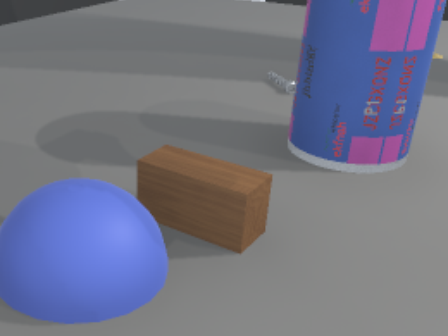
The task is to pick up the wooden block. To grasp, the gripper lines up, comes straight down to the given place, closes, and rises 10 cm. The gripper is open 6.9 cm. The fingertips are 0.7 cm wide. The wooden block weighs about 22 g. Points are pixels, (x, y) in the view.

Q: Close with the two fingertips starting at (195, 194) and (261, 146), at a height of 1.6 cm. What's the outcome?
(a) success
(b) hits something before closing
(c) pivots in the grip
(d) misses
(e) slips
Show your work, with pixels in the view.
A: Way in: a finger hits the wooden block at (186, 168).
Answer: b
